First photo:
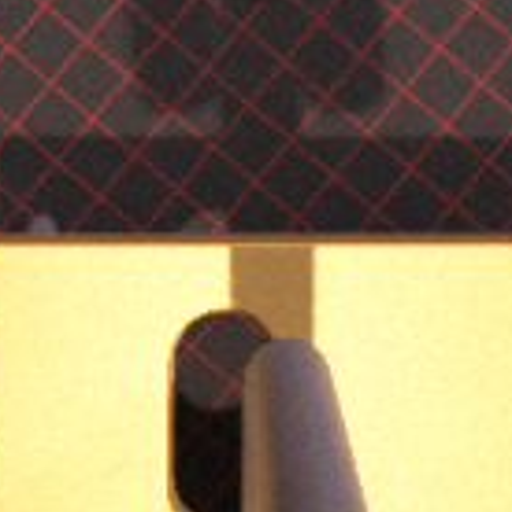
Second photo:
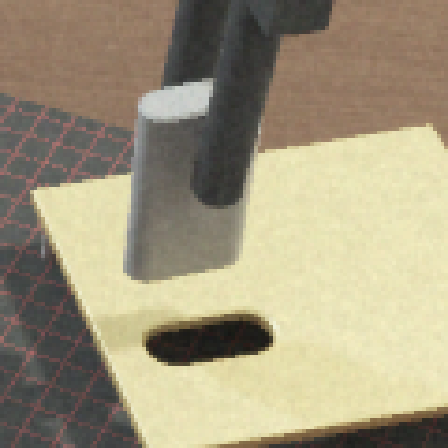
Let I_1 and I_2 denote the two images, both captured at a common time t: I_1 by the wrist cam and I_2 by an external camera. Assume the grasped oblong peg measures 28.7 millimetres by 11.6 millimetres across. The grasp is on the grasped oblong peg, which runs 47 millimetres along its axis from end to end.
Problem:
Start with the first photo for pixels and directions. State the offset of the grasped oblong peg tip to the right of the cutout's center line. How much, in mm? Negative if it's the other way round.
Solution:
8

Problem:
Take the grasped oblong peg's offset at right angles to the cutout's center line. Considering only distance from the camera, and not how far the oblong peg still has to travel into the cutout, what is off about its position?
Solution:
It is too close to the camera

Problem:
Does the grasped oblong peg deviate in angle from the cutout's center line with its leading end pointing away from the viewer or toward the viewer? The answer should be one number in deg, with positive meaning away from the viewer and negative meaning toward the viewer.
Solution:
3

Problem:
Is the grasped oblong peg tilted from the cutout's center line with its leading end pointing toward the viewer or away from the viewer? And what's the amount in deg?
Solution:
3° away
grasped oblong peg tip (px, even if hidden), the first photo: [288, 449]
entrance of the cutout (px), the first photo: [225, 427]
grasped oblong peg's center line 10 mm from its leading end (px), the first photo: [295, 494]
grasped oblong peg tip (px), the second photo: [181, 262]
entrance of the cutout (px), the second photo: [210, 336]
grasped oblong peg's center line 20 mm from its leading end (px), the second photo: [190, 194]
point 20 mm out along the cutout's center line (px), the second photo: [224, 273]
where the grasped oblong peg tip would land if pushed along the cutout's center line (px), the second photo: [170, 319]
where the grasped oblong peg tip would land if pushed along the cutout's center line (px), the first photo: [280, 374]

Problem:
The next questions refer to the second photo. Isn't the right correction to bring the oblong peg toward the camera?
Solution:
Yes

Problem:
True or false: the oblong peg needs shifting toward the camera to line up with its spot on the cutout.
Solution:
True
